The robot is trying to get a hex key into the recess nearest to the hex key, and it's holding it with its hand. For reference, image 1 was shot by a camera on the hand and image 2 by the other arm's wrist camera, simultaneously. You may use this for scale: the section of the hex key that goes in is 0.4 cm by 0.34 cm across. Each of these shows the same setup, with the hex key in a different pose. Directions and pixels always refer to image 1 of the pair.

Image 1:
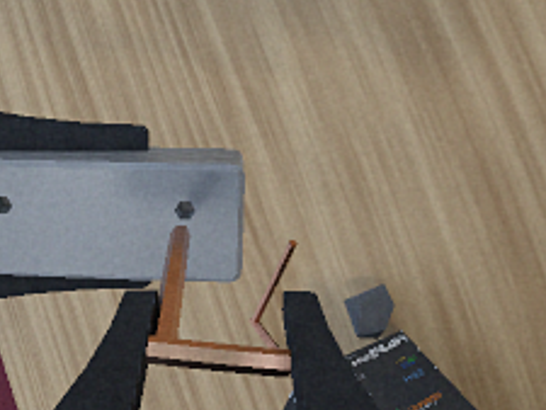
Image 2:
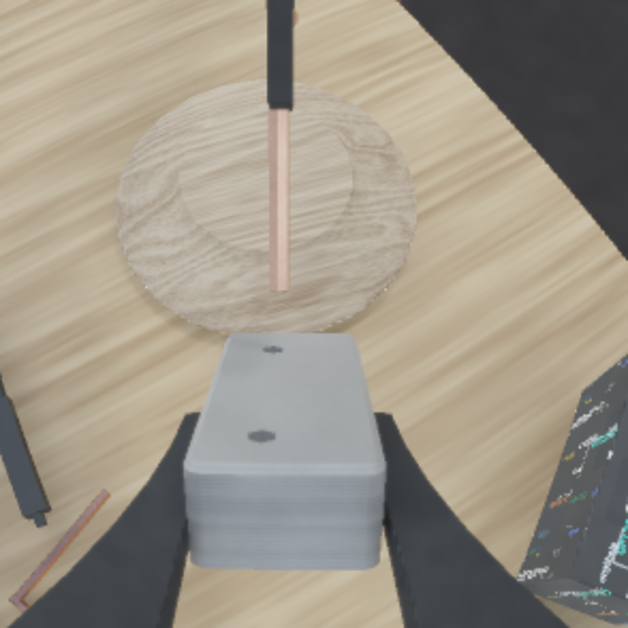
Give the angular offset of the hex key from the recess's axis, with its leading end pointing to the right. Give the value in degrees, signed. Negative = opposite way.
0
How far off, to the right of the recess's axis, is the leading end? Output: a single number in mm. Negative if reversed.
-0.2
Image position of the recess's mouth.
x=185, y=210

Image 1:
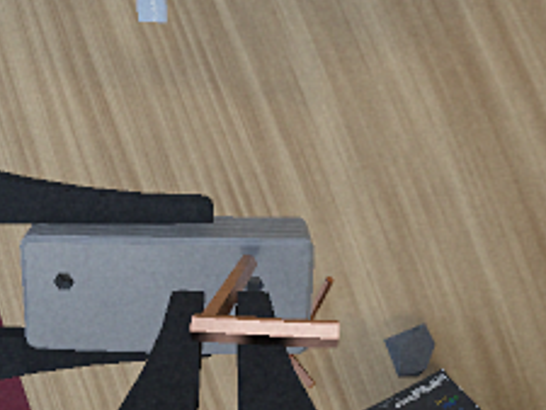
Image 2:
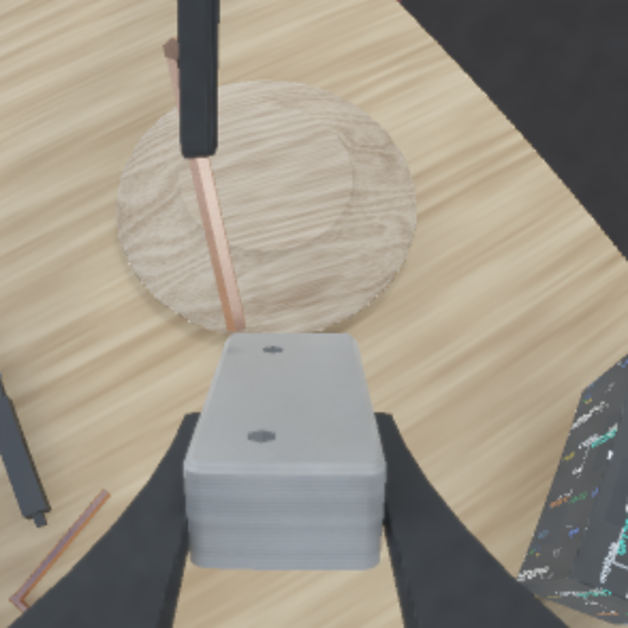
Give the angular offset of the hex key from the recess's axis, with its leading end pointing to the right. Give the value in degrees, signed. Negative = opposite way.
7
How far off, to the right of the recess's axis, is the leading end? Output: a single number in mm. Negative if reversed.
-0.8
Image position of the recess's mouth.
x=253, y=285

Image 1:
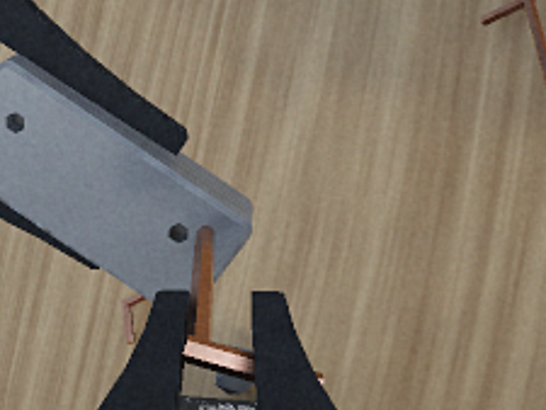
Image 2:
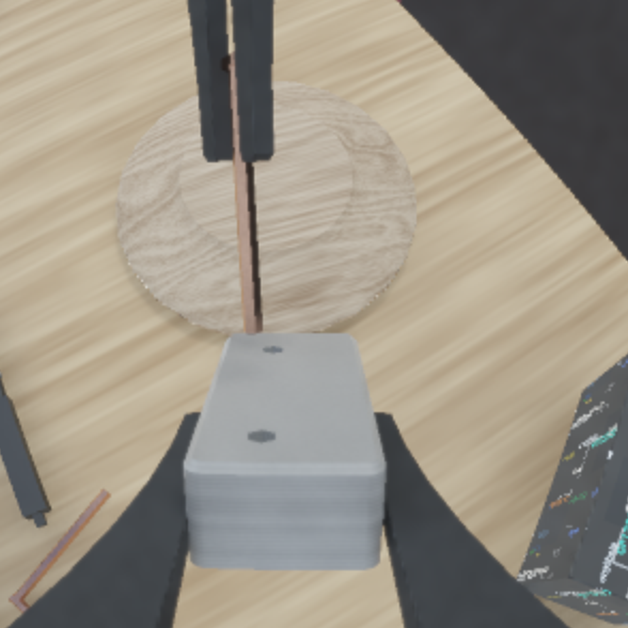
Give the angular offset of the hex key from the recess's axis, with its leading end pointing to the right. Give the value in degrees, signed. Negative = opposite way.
-2
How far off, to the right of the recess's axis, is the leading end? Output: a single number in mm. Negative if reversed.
5.3
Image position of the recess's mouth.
x=178, y=233

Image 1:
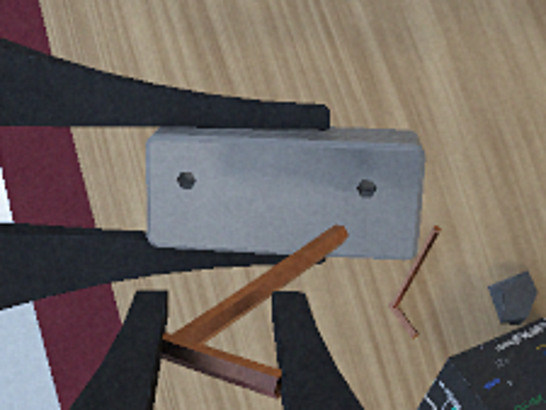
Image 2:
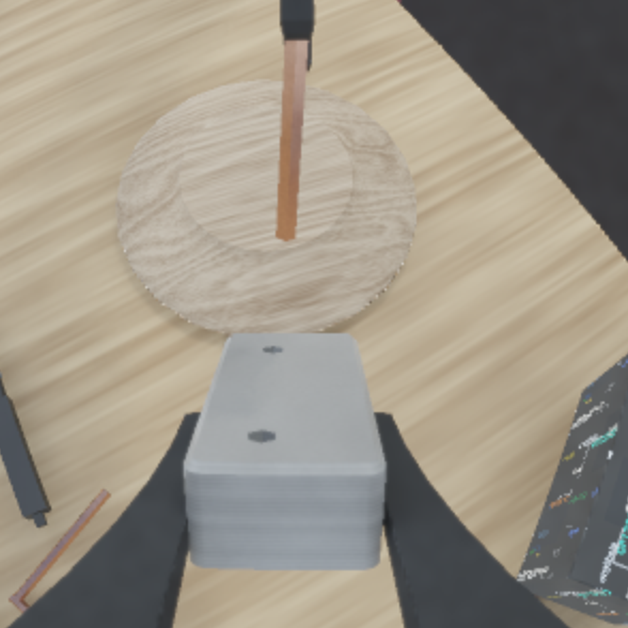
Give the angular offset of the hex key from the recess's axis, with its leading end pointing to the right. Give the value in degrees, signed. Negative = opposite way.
27
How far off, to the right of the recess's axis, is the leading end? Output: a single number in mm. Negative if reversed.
-5.8
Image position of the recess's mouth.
x=366, y=188
